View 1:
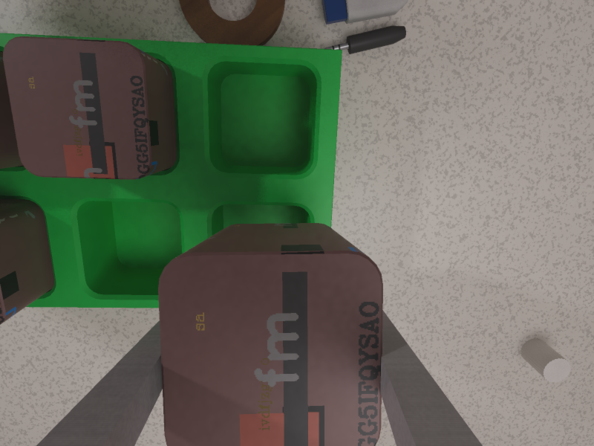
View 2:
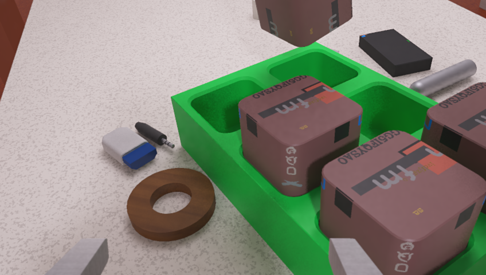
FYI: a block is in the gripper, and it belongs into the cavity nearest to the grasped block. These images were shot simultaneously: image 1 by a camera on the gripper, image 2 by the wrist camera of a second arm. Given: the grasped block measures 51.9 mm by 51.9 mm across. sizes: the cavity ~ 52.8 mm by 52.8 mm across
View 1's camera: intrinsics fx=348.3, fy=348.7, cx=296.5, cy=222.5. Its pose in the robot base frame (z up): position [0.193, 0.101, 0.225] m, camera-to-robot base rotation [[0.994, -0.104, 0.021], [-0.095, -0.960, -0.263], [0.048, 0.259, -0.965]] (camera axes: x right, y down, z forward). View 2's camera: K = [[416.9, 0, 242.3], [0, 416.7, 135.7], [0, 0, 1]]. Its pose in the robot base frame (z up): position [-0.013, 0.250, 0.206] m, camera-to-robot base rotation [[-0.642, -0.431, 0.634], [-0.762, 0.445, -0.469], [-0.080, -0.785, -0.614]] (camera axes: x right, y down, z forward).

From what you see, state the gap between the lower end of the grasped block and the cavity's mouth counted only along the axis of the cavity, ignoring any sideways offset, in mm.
35.7 mm
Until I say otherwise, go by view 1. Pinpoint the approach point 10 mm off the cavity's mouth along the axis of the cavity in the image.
[259, 260]
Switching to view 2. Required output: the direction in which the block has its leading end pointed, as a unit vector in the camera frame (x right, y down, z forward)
[0.21, 0.70, 0.68]
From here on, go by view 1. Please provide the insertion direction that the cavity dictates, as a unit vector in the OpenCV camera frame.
[-0.05, -0.26, 0.96]
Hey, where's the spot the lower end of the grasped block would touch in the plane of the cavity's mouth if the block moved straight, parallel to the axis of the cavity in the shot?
[278, 253]
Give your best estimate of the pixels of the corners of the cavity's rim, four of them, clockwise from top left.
[210, 204], [311, 206], [307, 298], [213, 297]
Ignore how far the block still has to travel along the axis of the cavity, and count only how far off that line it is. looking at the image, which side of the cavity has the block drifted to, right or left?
right
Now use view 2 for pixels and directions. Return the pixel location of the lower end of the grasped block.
[305, 21]
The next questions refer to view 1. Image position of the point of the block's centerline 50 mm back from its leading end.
[275, 323]
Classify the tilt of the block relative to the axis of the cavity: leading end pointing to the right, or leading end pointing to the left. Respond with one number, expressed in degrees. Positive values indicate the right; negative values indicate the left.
2
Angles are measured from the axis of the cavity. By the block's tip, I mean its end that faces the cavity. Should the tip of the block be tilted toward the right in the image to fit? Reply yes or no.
no
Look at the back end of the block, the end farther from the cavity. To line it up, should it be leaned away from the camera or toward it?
Away
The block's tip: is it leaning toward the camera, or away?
away
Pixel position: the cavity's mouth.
[261, 253]
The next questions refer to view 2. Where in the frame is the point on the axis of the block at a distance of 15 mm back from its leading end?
[303, 2]
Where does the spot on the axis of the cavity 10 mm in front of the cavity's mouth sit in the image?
[313, 58]
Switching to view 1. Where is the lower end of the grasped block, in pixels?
[278, 281]
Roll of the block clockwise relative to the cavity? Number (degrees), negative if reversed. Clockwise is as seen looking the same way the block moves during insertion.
-2
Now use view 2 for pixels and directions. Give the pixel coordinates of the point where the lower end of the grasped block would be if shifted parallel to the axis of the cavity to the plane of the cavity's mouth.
[304, 65]
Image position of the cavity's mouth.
[312, 69]
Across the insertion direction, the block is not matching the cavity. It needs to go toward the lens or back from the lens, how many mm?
Toward the lens, 7.4 mm.
